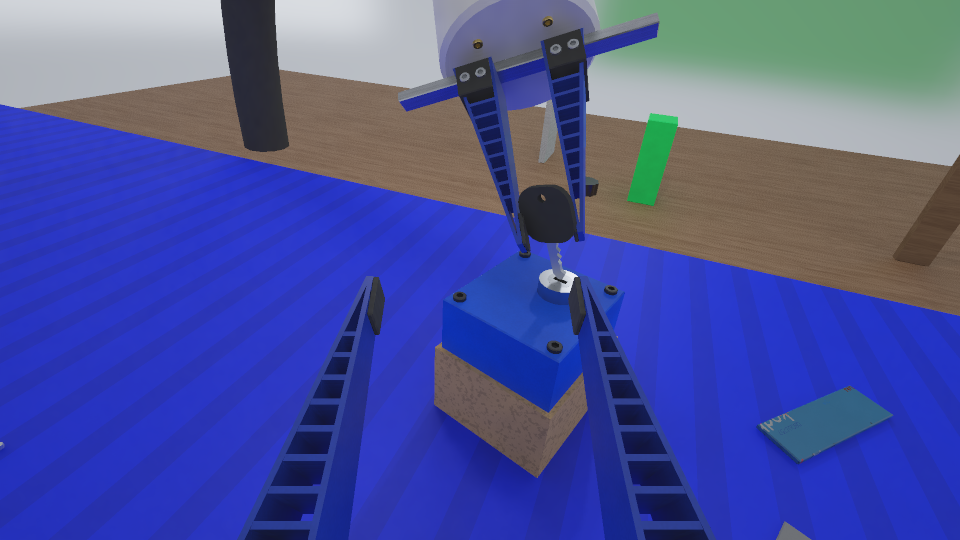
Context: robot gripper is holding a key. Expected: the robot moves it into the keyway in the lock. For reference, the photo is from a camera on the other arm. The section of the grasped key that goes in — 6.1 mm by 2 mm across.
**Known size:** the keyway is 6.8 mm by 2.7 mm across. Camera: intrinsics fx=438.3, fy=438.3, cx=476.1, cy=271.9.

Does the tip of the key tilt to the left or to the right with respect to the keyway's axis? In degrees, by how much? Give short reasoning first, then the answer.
Tip at (560, 278)
30 mm back along its center line: (548, 219)
If it were straight, that would be at (572, 221)
The difference has a component of 24.1 px to the left
At about 2.29 px/mm, that's 24.1 / 2.29 = 10.5 mm
Its tail end leans asin(10.5 / 30) = 20° that way, so its tip points to the right
=> 20° right
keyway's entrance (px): (560, 280)
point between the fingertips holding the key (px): (551, 242)
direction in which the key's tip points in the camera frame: [0.27, 0.88, 0.40]
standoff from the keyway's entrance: 1.2 mm
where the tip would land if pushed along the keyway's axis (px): (560, 280)
